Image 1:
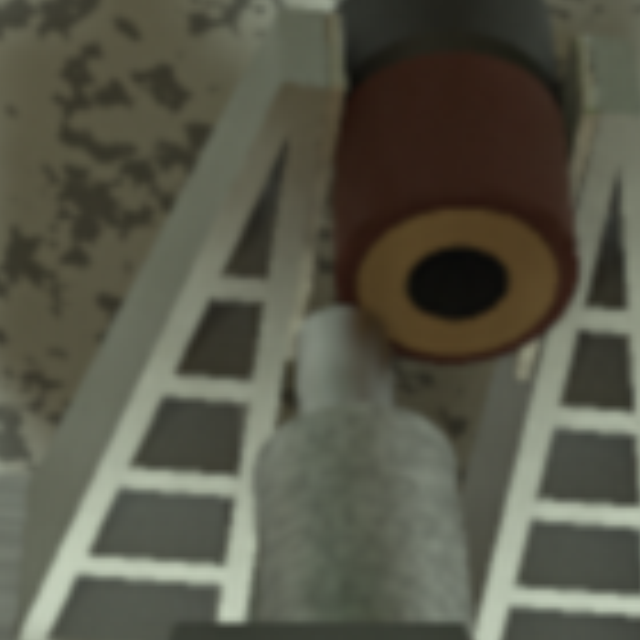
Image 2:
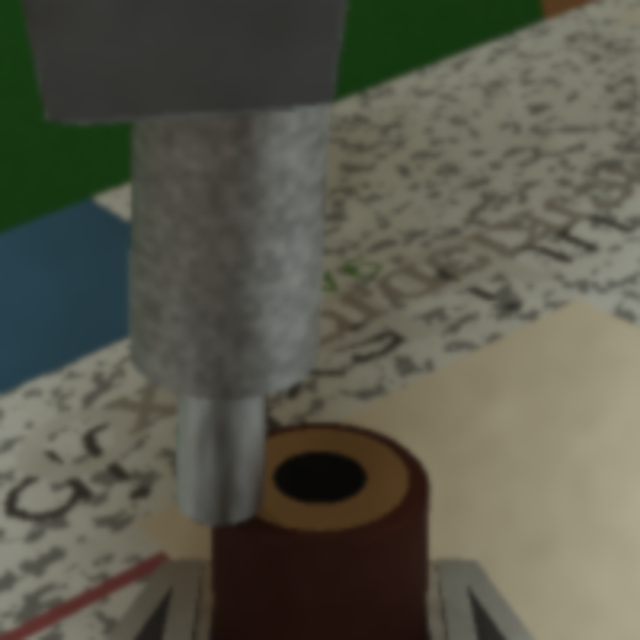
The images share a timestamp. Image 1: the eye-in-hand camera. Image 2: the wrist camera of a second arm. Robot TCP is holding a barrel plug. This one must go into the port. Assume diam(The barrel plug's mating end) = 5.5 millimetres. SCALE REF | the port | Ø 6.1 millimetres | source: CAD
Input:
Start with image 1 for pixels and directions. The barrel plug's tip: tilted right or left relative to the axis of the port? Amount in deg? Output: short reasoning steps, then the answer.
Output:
Tip at (340, 329)
20 mm back along its center line: (364, 598)
If it were straight, that would be at (349, 593)
The difference has a component of 15.2 px right
At about 18.63 px/mm, that's 15.2 / 18.63 = 0.8 mm
Its rear end leans asin(0.8 / 20) = 2° that way, so its tip points left
Answer: Left, 2 deg
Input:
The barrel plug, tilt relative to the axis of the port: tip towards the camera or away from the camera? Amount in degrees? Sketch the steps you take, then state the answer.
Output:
Tip at (340, 329)
20 mm back along its center line: (364, 598)
If it were straight, that would be at (349, 593)
The difference has a component of 5.8 px away from the camera
At about 11.83 px/mm, that's 5.8 / 11.83 = 0.5 mm
Its rear end leans asin(0.5 / 20) = 1° that way, so its tip points towards the camera
Answer: Towards, 1 deg
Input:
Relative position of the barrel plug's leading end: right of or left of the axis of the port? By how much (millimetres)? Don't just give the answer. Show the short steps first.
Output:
Tip at (340, 329), port at (457, 283)
Gap along the axis ≈ 0.4 mm
Pushed straight in, it lands at (340, 324)
Its miss has a component of 119.3 px left
Scale that way ≈ 17.22 px/mm
Offset = 119.3 / 17.22 = 6.9 mm
Answer: Left, 6.9 mm
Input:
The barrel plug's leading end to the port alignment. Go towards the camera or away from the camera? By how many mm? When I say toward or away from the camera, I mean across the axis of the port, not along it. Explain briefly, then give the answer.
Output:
Image 1: tip at (340, 329), port at (457, 283)
Image 2: tip at (219, 508), port at (319, 477)
Let g be the gap along the axis, d the offset away from image 1's camera, and s the offset to the right in image 1
s ≈ -6.9 mm
In image 1 it looks 2.1 mm out along the axis: 0.69 g + 0.72 d + 0.02 s = 2.1
In image 2 it looks -1.8 mm out along the axis: 0.84 g - 0.53 d + 0.11 s = -1.8
Solving: g = 0.4 mm, d = 2.7 mm
Answer: Towards, 2.7 mm
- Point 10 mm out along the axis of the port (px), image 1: (466, 409)
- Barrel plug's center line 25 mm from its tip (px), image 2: (231, 131)
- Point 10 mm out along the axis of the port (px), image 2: (319, 337)
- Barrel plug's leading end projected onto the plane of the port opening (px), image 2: (219, 514)
